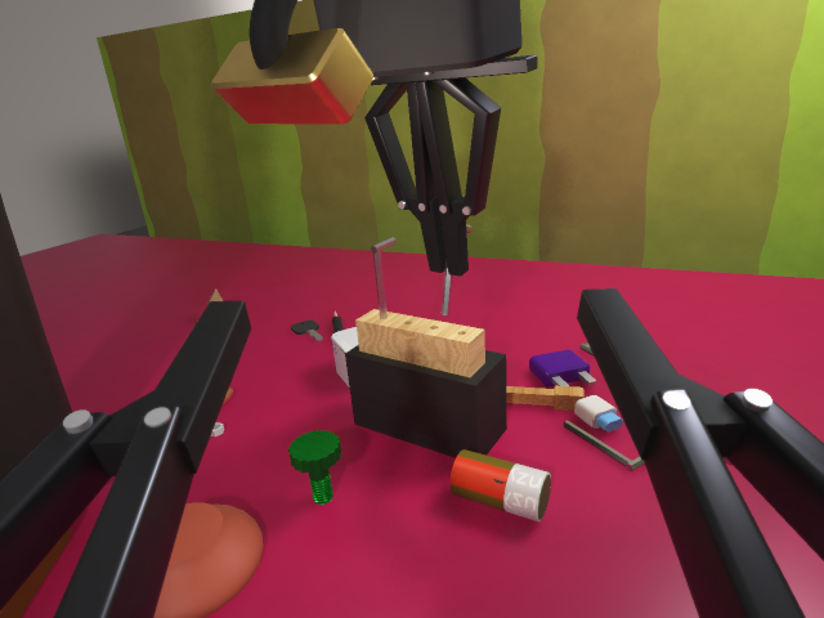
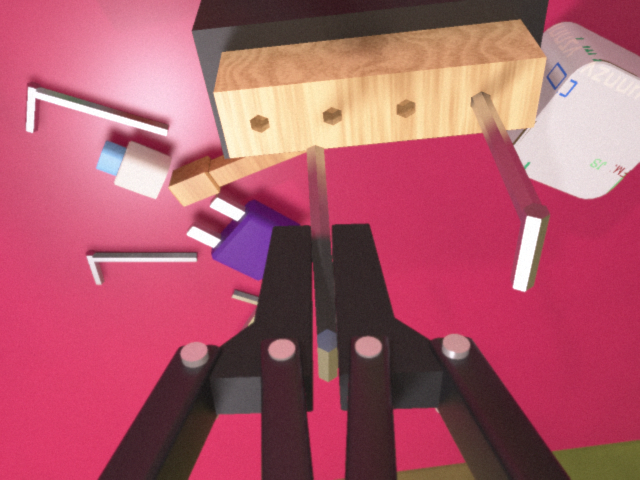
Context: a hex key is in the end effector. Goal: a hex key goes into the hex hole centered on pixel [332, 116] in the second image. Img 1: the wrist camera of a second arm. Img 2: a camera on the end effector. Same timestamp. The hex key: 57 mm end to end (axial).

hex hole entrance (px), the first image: x=434, y=327
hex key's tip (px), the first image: x=445, y=314
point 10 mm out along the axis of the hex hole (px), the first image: x=433, y=312
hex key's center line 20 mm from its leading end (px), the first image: x=448, y=283
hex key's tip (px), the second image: x=315, y=150
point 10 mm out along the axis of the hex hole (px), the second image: x=334, y=137
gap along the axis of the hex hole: 7.5 mm
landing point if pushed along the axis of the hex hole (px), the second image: x=314, y=134
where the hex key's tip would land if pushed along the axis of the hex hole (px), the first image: x=445, y=325
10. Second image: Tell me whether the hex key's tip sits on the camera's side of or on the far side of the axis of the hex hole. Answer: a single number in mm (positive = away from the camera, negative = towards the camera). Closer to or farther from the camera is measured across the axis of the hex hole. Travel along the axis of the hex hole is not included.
+5.3
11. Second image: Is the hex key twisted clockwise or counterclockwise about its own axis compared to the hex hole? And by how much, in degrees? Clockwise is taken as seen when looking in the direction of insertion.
clockwise, 4.3 degrees
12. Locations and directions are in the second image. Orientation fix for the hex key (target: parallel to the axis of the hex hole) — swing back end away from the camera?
no
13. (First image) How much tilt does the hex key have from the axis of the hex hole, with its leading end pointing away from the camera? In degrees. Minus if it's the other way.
-13.9
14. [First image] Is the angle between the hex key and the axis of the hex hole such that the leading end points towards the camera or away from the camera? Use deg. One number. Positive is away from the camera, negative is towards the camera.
-13.9
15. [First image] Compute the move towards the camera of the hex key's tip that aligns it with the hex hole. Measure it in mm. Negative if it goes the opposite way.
+1.5
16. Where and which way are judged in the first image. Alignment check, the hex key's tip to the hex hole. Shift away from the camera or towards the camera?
towards
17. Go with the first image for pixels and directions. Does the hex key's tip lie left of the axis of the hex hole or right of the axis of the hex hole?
right
